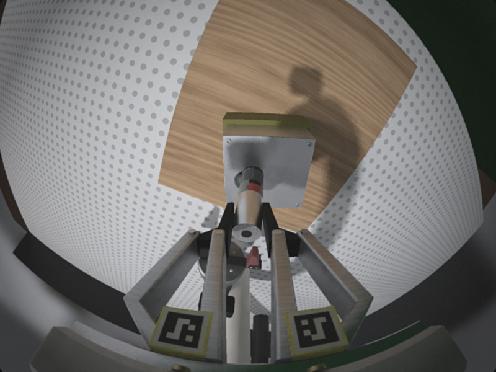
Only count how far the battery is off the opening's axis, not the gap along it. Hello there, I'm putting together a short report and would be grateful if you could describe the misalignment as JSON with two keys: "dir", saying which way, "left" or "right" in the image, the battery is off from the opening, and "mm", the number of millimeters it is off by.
{"dir": "right", "mm": 7}
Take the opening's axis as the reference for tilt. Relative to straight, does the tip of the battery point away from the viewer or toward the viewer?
toward
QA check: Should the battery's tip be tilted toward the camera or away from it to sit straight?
The tip should be tilted 5° away from the camera.
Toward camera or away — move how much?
14 mm away from the camera.
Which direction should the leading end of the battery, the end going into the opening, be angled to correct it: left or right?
left
